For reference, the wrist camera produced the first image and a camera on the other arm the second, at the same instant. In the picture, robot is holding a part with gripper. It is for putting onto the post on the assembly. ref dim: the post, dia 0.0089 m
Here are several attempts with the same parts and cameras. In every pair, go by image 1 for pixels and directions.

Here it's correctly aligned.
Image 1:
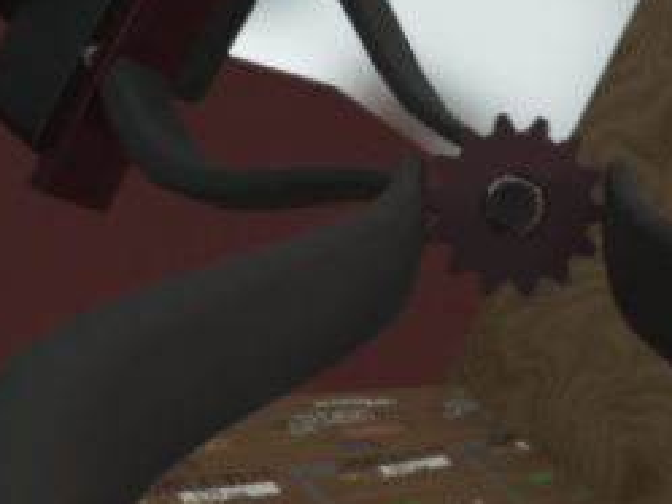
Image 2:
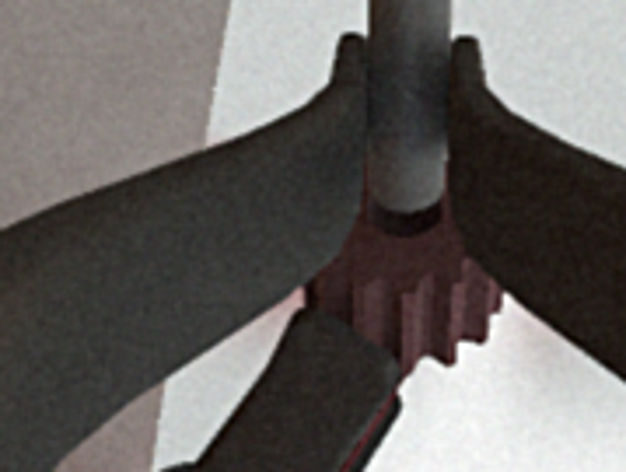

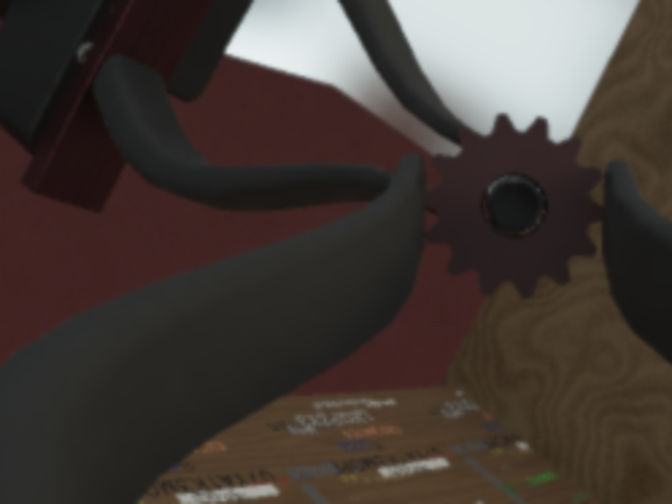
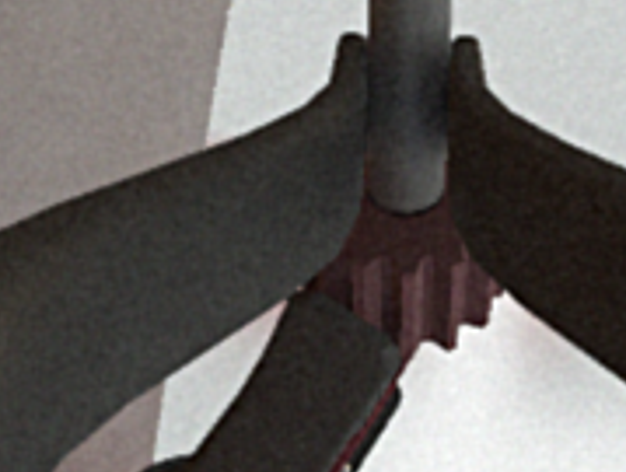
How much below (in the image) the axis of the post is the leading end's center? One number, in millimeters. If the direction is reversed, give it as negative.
0.1
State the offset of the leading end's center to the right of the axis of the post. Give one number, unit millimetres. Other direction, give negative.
-0.1
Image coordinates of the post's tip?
(514, 204)

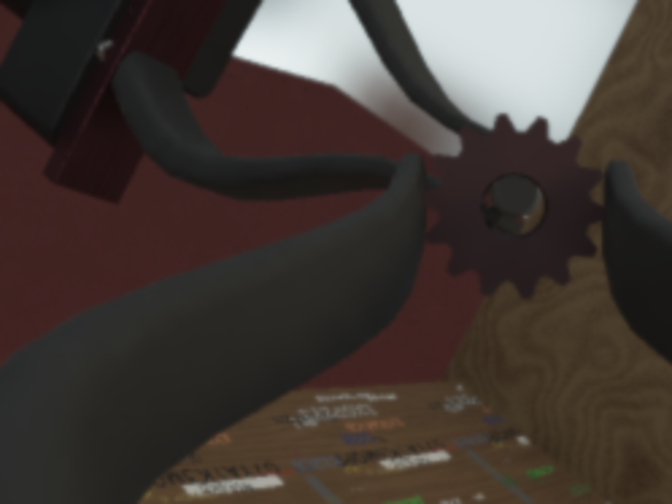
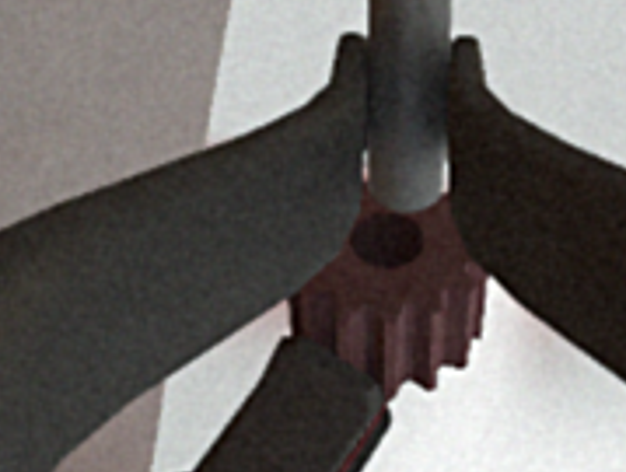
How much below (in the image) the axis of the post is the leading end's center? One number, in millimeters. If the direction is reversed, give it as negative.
2.2
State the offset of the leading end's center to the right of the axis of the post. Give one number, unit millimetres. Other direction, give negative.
-0.2
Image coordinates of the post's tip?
(515, 191)

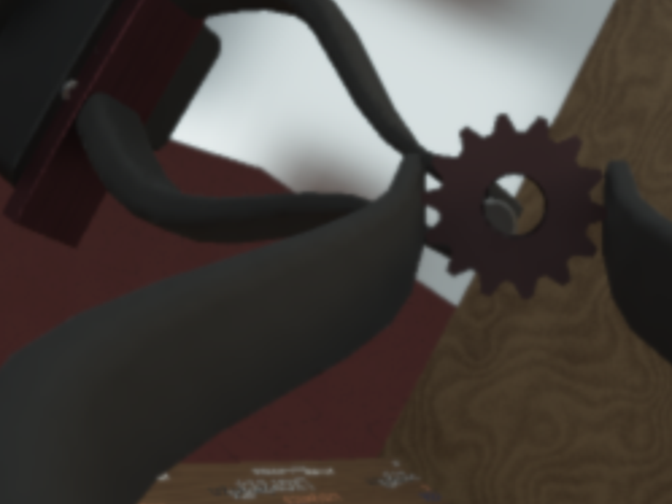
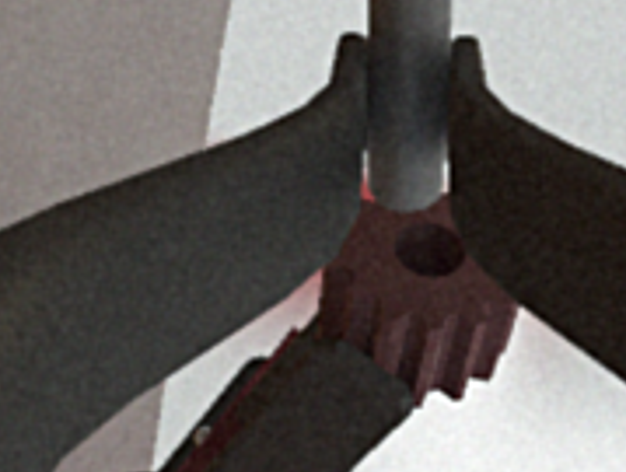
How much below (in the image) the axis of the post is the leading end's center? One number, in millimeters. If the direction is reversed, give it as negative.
-2.2
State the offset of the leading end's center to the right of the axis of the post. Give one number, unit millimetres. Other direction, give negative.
2.8
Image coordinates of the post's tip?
(491, 224)

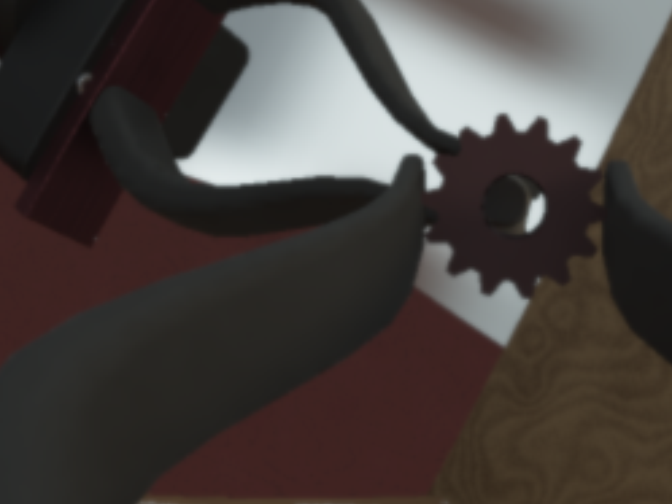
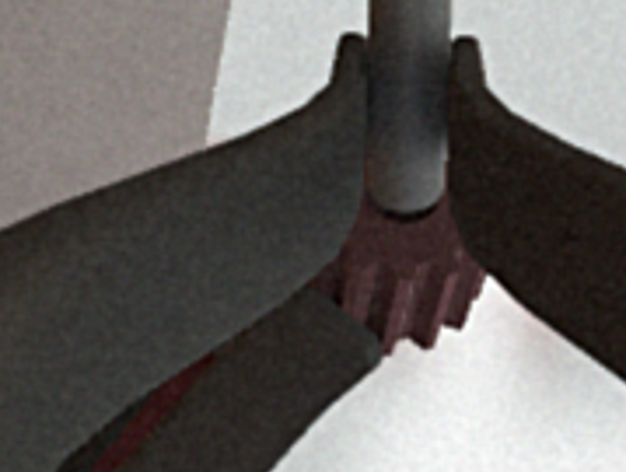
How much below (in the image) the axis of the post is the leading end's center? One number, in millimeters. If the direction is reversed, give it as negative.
1.3
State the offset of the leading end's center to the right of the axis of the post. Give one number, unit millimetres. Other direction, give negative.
1.7
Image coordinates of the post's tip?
(503, 199)
